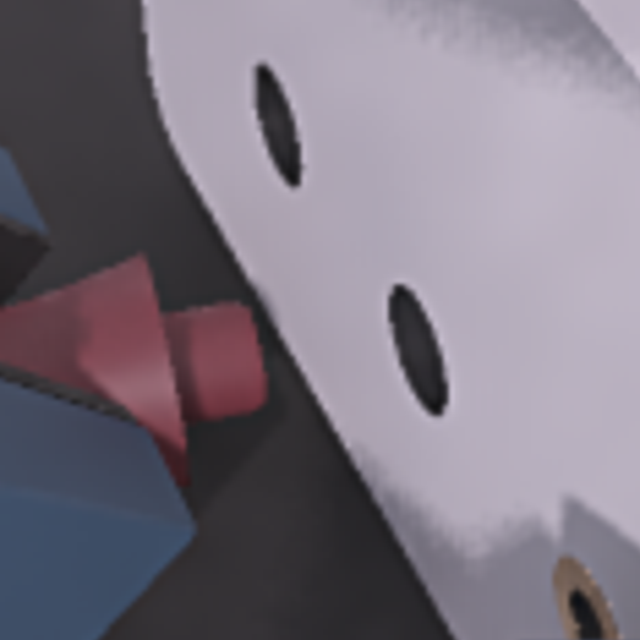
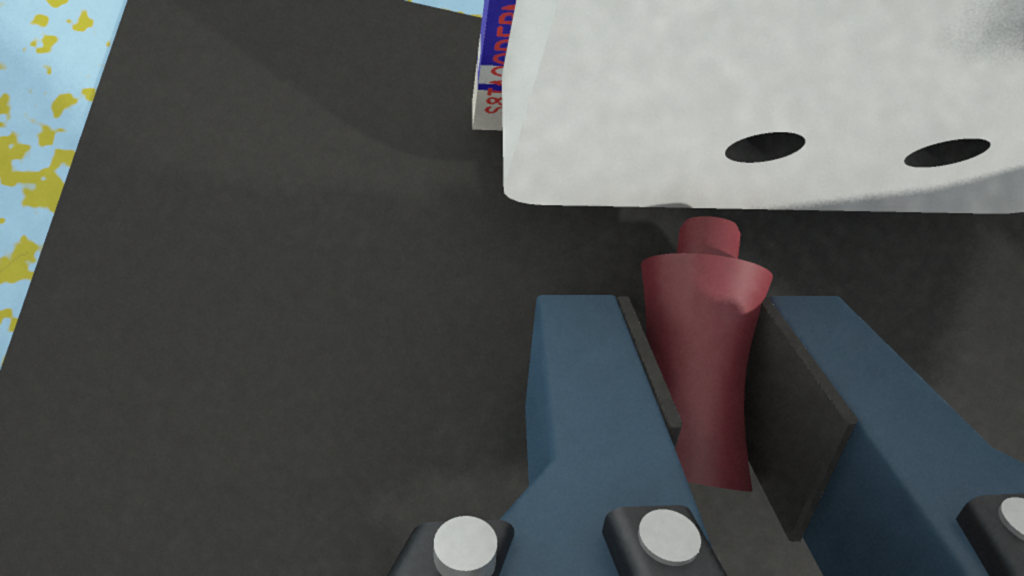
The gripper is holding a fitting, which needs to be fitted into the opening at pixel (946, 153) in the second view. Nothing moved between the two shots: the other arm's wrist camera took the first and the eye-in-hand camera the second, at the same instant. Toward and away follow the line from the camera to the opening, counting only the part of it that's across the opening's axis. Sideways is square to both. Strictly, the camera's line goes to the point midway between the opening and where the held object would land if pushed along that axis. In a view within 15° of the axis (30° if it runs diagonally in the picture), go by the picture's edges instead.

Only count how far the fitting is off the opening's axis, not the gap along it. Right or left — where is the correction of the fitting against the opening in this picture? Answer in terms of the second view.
Right
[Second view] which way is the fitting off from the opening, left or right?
left
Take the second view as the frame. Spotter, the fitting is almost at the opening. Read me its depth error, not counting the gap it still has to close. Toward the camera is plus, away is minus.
-5.2 mm
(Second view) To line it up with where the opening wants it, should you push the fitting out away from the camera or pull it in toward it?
Pull in
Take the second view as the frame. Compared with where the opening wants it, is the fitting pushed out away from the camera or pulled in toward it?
Pushed out
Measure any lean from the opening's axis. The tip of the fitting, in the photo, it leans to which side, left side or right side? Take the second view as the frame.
right
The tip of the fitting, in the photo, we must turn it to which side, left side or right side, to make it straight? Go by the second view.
left
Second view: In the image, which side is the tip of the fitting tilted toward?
Right
